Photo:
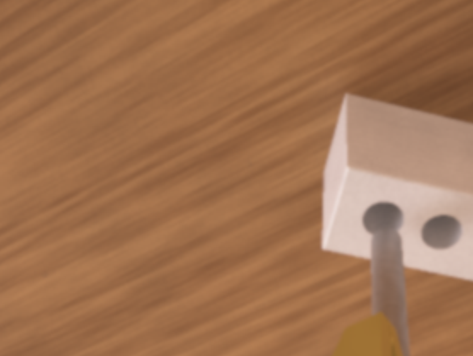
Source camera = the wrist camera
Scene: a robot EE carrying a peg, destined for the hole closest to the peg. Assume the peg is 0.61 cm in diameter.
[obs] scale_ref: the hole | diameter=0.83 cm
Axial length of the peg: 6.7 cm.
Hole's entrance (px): (383, 219)
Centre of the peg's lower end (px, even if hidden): (386, 240)
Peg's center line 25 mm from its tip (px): (389, 313)
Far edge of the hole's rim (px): (384, 237)
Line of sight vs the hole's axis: 33 degrees
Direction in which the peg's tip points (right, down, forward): [0.04, -0.63, 0.78]
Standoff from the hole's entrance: 3 mm
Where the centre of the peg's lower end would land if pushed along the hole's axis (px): (385, 230)
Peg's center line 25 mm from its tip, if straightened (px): (392, 322)
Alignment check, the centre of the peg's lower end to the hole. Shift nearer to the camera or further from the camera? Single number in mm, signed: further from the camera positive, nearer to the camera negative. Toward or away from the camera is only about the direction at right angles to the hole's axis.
-2
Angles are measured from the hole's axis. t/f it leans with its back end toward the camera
true
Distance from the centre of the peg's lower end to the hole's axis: 3 mm
